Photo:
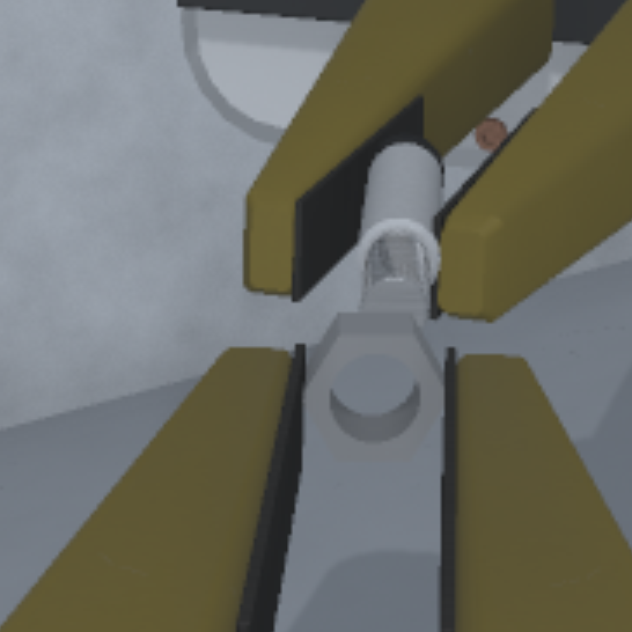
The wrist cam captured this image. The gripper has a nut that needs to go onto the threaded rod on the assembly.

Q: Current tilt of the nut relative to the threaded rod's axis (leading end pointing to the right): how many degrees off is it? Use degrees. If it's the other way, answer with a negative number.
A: -4

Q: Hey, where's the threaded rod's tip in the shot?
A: (393, 311)

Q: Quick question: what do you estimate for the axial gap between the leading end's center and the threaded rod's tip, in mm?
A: 16.9 mm

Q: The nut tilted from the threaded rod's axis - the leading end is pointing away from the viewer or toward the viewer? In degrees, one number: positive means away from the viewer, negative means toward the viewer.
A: 0

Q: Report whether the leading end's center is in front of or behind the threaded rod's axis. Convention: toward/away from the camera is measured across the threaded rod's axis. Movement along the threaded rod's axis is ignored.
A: In front

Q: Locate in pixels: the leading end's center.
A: (372, 372)

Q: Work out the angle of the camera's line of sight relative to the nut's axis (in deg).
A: 21 deg

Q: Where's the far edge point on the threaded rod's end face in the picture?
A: (390, 345)

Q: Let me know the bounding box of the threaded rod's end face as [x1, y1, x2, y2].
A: [360, 277, 427, 345]

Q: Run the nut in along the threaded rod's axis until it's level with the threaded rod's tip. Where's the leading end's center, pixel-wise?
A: (380, 297)
